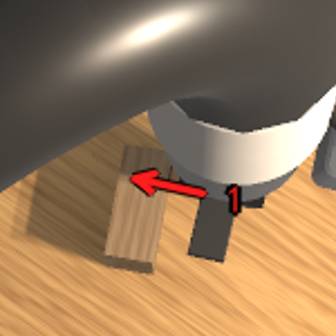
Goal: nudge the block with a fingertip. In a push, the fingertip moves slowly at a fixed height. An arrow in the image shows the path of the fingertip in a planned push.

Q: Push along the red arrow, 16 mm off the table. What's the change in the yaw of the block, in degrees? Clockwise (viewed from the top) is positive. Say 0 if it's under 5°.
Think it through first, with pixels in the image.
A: The push goes from (203, 193) to (135, 178).
In the image, it goes mostly left.
The center of mass is at (139, 210).
The push's line passes above the center of mass.
Pushing left, above the center of mass, turns it counterclockwise.
Answer: -39
